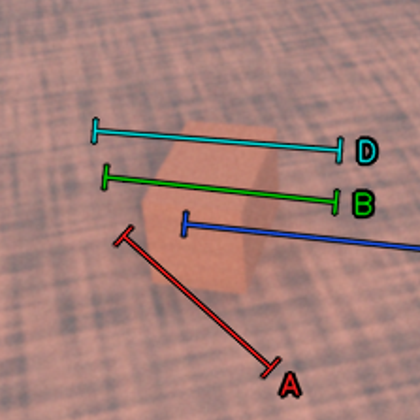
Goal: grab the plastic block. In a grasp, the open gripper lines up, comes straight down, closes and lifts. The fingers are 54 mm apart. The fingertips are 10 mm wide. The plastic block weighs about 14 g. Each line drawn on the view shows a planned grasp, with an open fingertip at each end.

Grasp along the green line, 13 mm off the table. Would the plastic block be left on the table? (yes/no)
no
